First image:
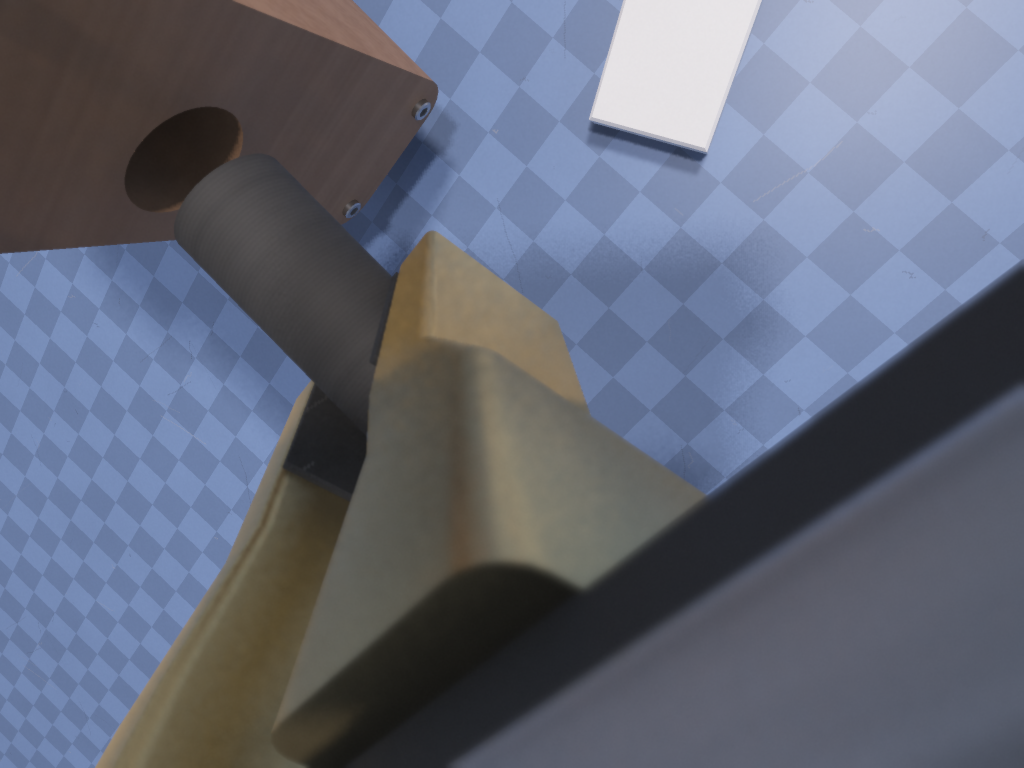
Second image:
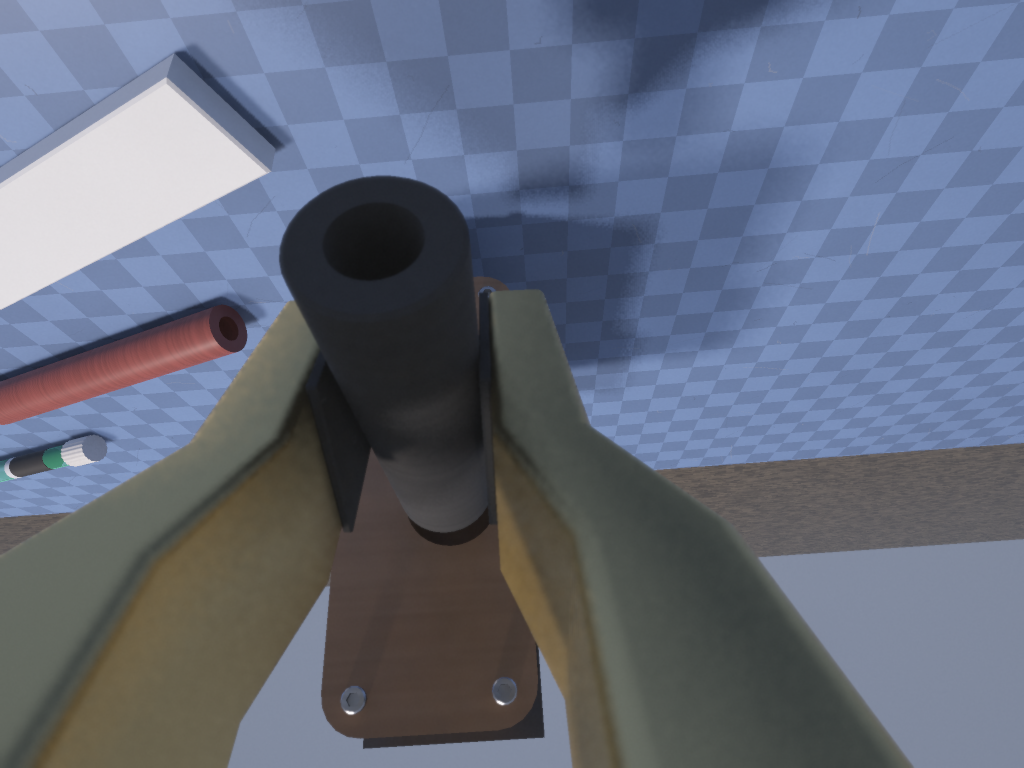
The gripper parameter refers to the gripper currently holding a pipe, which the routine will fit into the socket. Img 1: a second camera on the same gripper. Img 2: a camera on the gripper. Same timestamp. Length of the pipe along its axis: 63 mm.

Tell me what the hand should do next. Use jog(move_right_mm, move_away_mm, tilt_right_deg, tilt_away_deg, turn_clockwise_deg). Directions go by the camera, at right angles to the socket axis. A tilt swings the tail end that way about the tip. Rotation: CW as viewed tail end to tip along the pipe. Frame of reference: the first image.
jog(-0.2, 0.2, 0, 0, 0)
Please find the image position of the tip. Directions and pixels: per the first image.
(231, 204)
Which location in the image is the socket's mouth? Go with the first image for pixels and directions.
(187, 162)
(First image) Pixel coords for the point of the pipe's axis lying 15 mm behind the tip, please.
(313, 287)
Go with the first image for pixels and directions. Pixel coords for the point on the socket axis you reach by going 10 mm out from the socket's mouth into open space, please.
(241, 217)
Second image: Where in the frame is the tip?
(445, 486)
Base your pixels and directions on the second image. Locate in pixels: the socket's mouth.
(451, 500)
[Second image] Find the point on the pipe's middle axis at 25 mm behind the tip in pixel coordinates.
(428, 426)
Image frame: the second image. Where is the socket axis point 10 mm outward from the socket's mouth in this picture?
(446, 482)
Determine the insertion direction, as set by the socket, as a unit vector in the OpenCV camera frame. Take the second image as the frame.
[0.00, 0.48, 0.88]
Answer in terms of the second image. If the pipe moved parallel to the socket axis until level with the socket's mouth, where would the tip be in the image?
(450, 500)
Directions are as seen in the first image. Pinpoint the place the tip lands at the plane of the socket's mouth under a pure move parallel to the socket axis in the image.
(188, 160)
